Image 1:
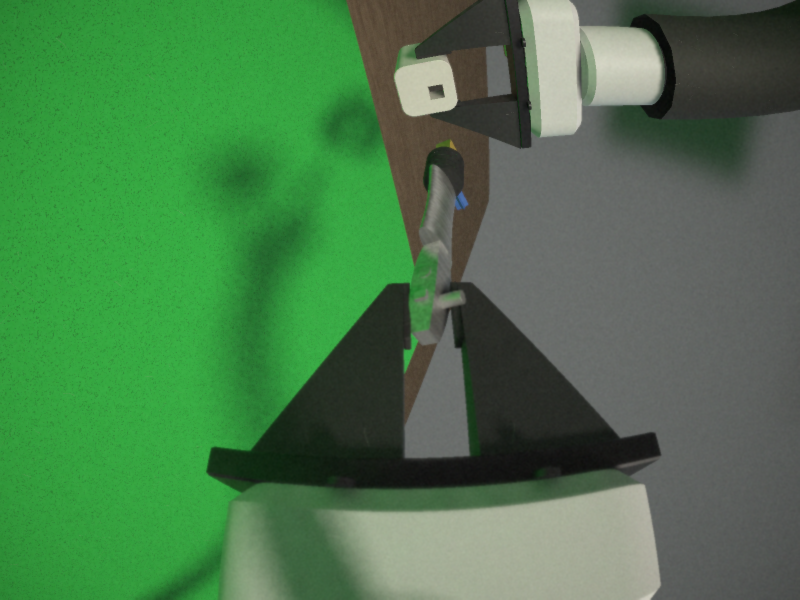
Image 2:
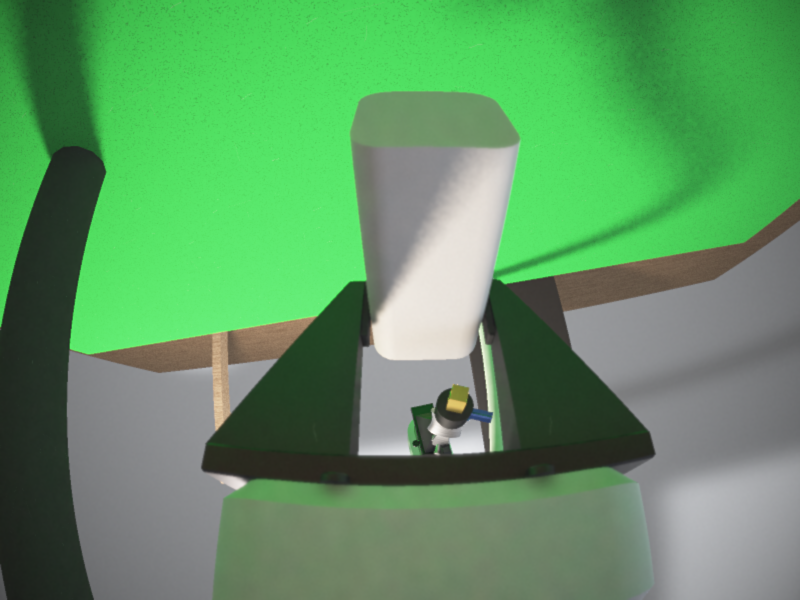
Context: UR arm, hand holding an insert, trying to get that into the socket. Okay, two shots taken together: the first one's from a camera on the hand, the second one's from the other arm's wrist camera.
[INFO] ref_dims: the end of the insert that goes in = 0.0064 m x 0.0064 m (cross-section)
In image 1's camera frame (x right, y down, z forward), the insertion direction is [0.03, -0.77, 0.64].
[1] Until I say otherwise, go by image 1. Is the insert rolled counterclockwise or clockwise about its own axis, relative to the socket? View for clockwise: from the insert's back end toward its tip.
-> Counterclockwise

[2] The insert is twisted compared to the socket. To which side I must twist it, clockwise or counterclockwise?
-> Clockwise

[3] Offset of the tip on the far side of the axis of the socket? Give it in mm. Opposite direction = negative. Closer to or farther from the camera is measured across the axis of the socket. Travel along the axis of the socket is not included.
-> +11.9

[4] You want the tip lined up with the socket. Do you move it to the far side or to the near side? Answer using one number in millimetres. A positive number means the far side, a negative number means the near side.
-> -11.9

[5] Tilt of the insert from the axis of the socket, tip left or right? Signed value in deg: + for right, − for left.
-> +7

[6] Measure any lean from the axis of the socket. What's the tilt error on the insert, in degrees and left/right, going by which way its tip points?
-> 7° right

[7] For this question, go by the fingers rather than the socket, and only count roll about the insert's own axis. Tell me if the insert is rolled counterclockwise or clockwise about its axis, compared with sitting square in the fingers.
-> Counterclockwise
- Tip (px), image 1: (446, 147)
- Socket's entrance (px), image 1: (436, 92)
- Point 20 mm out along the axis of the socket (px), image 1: (438, 105)
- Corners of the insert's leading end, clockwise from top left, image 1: (436, 143), (450, 138), (457, 151), (443, 156)
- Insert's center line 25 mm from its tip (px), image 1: (443, 178)
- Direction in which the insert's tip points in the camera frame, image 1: [0.14, -0.78, 0.62]
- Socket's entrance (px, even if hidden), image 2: (433, 330)
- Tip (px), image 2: (459, 393)
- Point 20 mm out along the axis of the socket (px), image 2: (430, 367)
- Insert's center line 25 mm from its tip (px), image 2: (452, 412)
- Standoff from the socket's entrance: 40.0 mm
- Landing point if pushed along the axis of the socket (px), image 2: (476, 330)
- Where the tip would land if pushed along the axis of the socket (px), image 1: (441, 113)

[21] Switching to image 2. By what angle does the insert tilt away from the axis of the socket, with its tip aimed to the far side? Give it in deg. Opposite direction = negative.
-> -7

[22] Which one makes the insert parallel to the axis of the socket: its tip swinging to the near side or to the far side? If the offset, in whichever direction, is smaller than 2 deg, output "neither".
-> Far side
